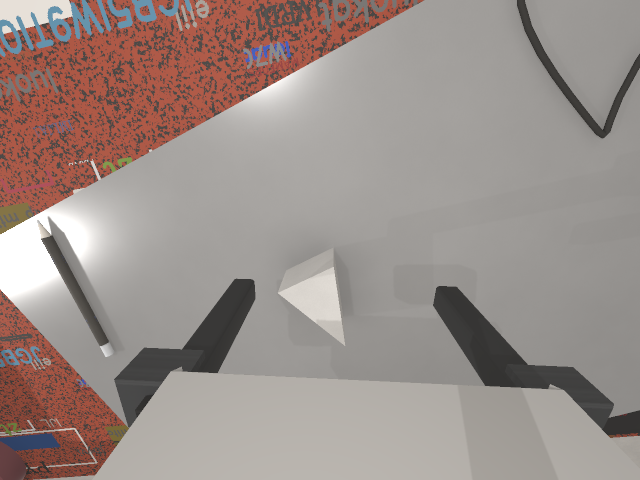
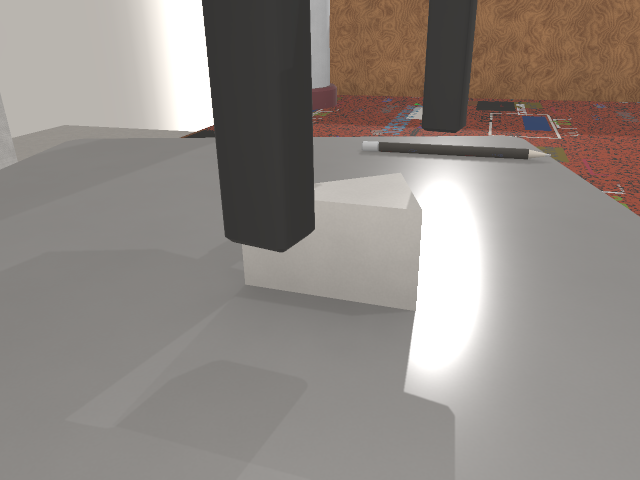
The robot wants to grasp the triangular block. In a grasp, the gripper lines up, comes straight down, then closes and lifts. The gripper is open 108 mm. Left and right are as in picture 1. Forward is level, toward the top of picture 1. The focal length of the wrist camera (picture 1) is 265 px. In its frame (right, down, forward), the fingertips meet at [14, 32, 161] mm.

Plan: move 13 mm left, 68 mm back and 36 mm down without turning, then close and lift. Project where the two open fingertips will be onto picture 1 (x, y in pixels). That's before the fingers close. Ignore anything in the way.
[258, 340] and [389, 346]

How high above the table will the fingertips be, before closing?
14 mm

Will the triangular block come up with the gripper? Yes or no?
No
